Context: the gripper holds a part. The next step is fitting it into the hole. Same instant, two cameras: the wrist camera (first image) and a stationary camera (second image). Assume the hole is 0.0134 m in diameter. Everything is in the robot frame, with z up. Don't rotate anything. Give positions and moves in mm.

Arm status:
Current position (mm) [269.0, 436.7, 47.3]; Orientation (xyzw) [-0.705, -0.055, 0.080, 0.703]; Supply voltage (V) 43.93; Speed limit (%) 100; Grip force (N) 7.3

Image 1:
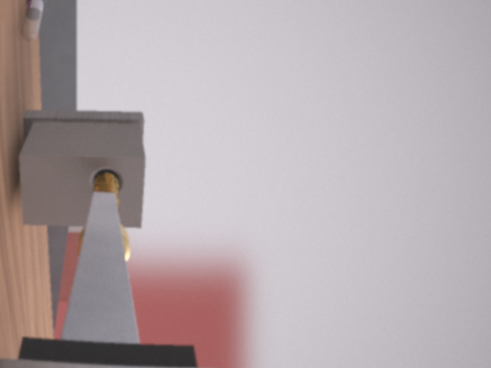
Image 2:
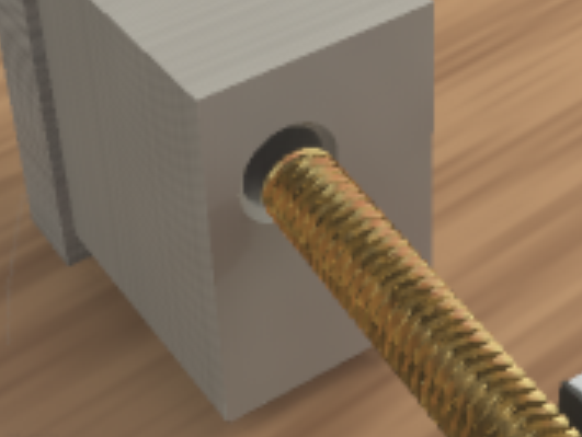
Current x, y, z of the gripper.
[269.0, 436.7, 47.3]
